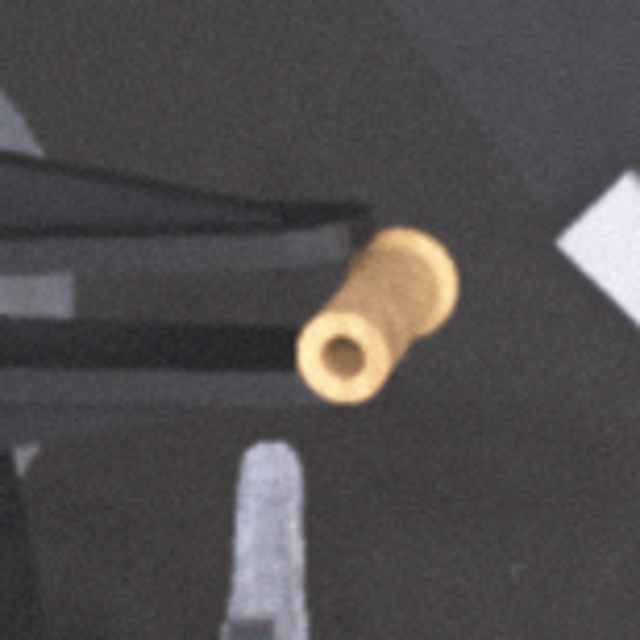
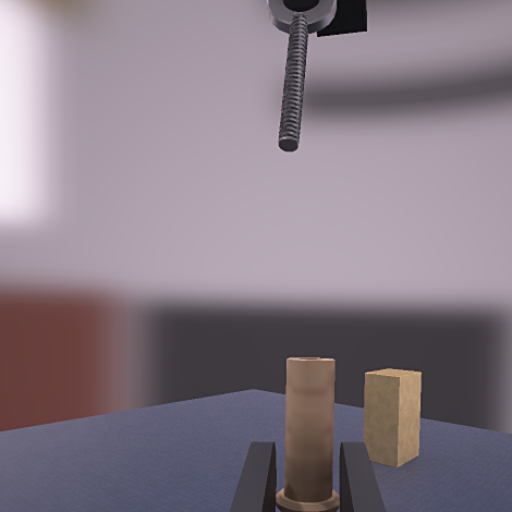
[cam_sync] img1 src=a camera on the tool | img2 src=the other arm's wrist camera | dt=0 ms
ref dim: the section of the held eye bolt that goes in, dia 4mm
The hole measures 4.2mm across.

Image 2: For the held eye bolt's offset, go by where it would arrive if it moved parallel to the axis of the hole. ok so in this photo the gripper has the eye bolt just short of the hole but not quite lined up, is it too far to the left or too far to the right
too far to the left

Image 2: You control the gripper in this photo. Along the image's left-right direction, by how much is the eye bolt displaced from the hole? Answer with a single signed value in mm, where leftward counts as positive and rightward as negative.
+5 mm

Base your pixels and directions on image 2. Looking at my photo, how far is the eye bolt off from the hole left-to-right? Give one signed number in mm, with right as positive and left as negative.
-5 mm

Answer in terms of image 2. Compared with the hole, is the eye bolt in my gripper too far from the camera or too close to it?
It's too far from the camera.

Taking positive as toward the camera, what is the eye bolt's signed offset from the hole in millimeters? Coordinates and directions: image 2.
-6 mm

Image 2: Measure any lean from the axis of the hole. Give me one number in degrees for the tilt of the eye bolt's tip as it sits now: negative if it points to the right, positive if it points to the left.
+3°

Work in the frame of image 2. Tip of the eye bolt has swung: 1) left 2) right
1

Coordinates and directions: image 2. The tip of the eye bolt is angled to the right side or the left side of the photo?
It is angled to the left side.

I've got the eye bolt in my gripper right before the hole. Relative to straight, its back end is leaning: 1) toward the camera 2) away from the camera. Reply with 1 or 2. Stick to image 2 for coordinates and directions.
2

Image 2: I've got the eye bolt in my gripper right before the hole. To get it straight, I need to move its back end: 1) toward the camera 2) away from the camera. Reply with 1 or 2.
1

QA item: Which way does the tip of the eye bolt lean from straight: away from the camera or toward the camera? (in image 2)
The tip leans 16° toward the camera.
